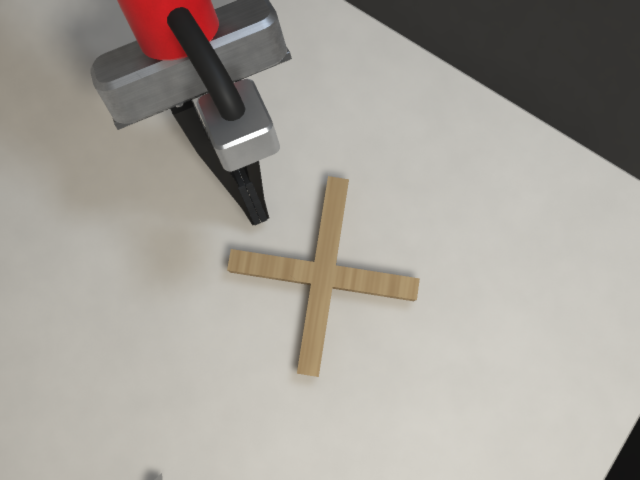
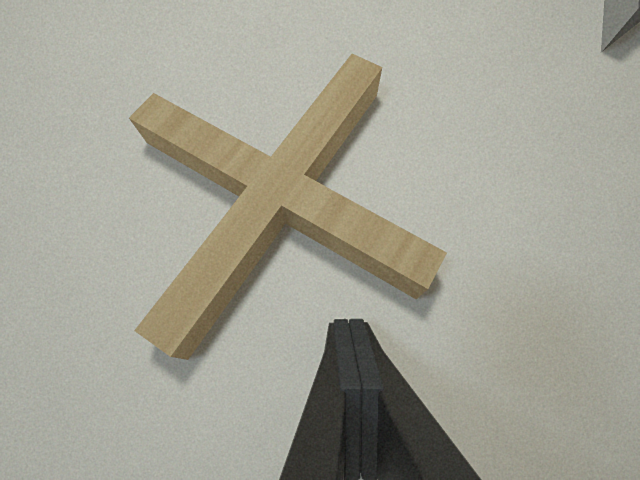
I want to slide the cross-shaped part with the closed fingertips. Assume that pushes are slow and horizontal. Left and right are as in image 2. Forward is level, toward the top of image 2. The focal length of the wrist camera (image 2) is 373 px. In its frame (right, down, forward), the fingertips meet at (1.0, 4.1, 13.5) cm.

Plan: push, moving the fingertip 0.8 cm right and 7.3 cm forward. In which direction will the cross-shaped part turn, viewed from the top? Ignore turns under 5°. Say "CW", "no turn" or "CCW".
CCW
